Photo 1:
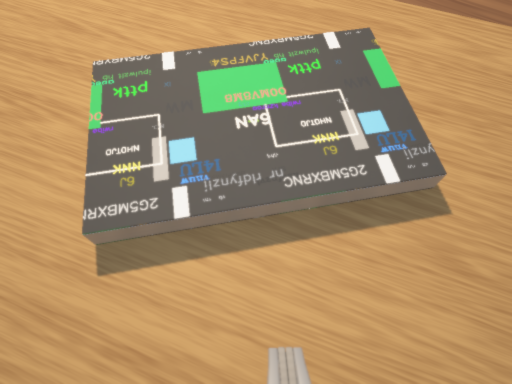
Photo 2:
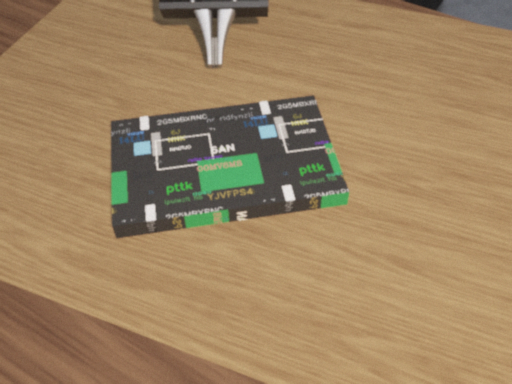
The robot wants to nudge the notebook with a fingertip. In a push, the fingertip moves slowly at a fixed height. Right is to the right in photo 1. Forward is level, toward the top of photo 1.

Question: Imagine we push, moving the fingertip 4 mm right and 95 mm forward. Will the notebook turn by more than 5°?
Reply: Yes.

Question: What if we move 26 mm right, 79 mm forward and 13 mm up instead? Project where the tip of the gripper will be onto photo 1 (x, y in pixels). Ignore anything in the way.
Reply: (339, 146)
